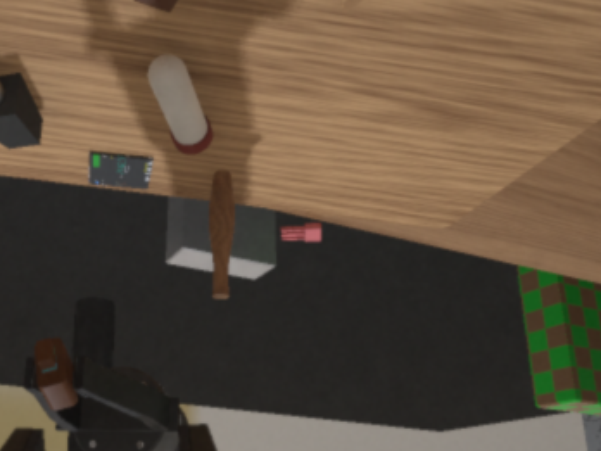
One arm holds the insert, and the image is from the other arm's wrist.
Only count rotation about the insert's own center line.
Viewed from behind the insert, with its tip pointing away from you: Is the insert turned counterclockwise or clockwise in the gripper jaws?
Clockwise
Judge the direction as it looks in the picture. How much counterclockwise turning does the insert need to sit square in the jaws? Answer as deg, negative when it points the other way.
-19
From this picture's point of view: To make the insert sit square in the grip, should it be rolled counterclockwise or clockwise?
Clockwise
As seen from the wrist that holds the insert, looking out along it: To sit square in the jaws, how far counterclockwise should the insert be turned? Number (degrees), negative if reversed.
19
